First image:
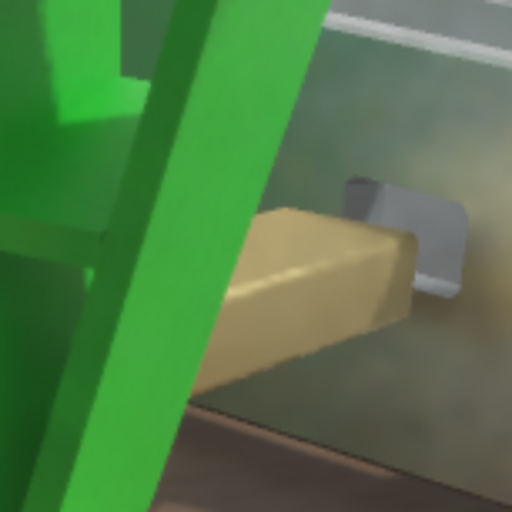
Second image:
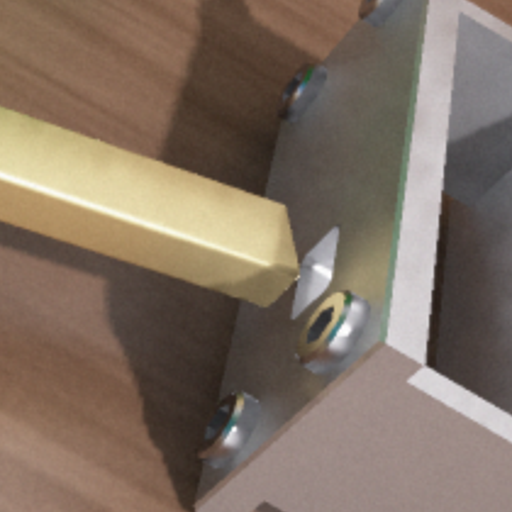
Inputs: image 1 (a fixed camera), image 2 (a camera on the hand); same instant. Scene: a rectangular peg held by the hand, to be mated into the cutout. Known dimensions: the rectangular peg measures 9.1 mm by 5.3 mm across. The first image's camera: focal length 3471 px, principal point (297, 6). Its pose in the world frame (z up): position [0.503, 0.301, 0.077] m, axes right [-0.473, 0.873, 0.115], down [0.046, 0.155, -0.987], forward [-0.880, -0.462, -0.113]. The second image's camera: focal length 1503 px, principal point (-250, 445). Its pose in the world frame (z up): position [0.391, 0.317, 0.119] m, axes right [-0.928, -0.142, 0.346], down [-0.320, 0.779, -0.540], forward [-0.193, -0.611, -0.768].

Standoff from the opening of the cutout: 3.0 mm
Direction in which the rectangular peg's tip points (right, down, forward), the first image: [0.39, -0.05, 0.92]
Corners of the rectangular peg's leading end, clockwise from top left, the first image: (277, 205), (422, 232), (410, 321), (266, 293)

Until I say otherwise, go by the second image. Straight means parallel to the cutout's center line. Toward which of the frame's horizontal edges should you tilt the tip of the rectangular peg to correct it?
Toward the bottom edge

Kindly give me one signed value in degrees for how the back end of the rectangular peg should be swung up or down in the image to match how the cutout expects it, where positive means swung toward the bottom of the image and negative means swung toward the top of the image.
-10°
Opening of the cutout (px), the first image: (401, 236)
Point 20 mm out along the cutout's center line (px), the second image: (125, 161)

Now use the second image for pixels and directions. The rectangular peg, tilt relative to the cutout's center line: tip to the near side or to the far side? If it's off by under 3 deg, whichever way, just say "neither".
Far side

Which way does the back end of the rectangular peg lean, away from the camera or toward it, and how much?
Toward the camera, 16 degrees.
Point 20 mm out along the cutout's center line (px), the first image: (165, 257)
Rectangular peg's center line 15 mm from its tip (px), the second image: (136, 209)
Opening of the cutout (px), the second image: (315, 271)
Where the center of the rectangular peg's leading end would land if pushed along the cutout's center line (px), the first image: (376, 259)
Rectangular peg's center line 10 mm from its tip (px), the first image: (276, 284)
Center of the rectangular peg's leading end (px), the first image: (343, 263)
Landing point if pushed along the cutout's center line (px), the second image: (305, 272)

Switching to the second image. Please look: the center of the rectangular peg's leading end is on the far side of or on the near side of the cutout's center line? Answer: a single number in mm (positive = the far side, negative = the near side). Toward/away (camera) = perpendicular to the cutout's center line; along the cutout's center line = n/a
+2.3
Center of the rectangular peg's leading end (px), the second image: (277, 256)
